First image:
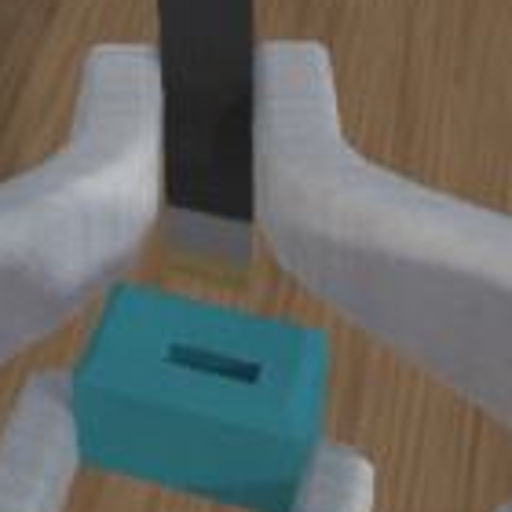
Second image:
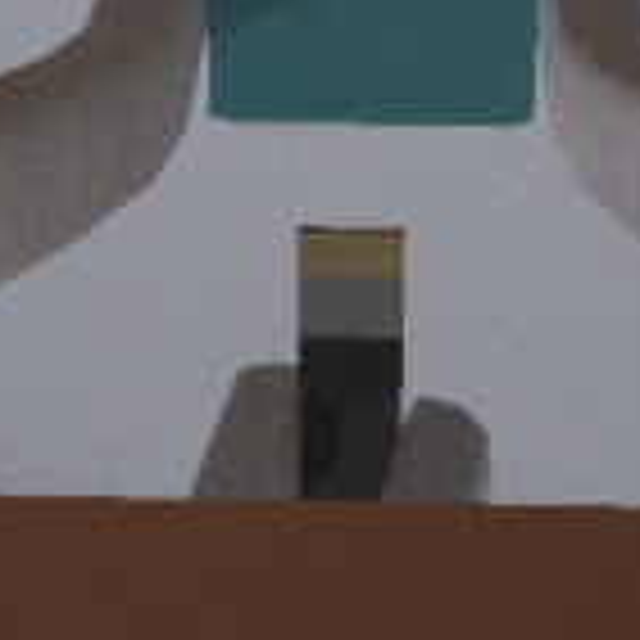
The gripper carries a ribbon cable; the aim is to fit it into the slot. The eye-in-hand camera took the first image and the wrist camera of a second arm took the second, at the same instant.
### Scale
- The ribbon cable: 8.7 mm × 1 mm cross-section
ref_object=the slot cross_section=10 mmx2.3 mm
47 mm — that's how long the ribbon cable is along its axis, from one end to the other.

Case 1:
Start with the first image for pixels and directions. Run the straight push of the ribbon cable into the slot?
Yes. It's lined up and straight, so guide it straight in.
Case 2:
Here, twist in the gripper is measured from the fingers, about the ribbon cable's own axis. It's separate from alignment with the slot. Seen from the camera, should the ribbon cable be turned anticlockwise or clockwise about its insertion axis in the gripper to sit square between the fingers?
Anticlockwise
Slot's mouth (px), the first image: (211,361)
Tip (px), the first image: (210,280)
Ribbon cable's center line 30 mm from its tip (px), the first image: (206,55)
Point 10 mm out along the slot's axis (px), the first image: (210,297)
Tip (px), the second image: (351,231)
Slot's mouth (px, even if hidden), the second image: (352,100)
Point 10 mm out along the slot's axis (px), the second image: (352,206)
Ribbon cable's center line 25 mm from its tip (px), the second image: (350,476)
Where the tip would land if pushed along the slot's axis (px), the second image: (352,100)
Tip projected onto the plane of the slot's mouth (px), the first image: (212,360)
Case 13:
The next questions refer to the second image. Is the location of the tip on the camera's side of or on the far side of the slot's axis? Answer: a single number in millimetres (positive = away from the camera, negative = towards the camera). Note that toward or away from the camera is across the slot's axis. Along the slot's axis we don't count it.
0
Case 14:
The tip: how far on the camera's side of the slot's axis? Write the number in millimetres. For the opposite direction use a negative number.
0
